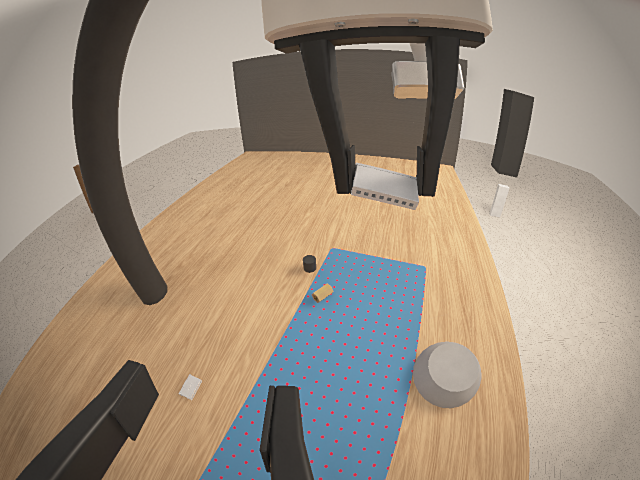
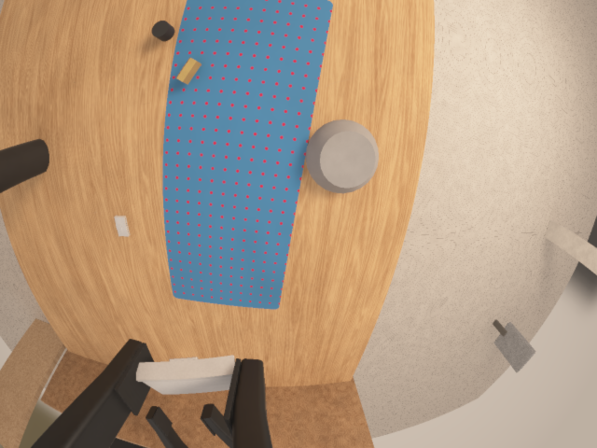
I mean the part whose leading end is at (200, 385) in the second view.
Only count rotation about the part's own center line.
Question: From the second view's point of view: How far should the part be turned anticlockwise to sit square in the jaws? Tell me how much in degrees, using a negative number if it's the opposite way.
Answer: -15.3

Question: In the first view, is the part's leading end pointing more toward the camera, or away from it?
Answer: toward

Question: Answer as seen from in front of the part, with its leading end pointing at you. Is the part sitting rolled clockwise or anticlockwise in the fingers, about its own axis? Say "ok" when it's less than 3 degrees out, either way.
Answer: clockwise
